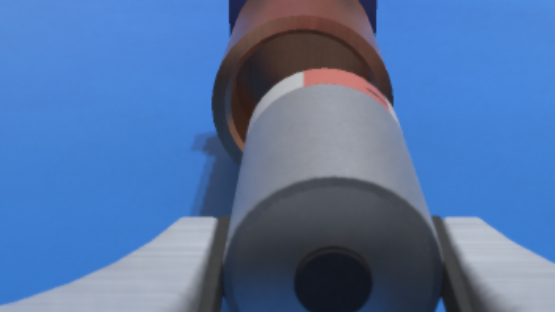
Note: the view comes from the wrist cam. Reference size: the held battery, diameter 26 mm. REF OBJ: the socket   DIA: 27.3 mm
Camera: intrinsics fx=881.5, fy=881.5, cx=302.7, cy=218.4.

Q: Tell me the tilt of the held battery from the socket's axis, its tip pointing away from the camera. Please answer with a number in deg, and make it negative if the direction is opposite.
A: 0
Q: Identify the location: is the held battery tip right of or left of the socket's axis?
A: Right
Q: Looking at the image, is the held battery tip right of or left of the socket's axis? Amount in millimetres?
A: Right, 3.5 mm
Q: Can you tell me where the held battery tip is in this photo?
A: (323, 143)
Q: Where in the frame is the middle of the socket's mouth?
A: (302, 106)
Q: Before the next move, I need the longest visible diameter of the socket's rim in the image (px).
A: 144 px
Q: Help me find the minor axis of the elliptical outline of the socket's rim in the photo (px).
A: 139 px
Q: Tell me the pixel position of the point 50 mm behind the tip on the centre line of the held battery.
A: (333, 280)
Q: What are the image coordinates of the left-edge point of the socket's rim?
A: (230, 109)
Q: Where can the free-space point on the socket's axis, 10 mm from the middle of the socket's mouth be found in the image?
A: (302, 122)
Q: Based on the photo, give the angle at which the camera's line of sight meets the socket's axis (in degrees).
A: 16°
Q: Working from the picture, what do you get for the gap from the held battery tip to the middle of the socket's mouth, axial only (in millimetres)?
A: 19.6 mm
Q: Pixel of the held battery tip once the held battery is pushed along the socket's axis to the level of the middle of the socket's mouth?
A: (321, 110)
